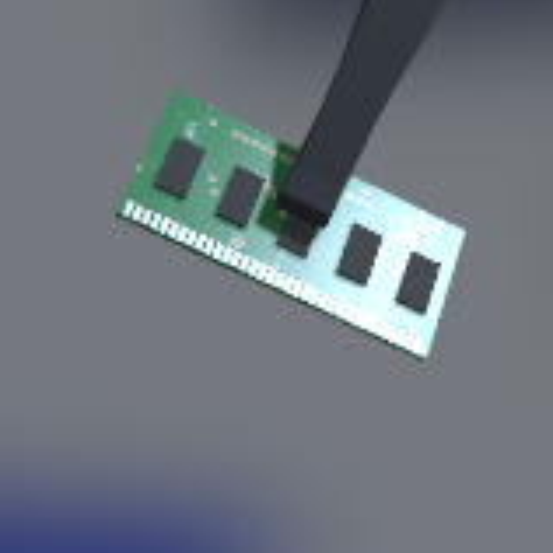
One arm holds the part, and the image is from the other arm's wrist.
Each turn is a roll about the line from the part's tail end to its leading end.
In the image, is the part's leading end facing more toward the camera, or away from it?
Toward

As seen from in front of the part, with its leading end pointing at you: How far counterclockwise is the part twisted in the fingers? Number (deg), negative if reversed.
-5
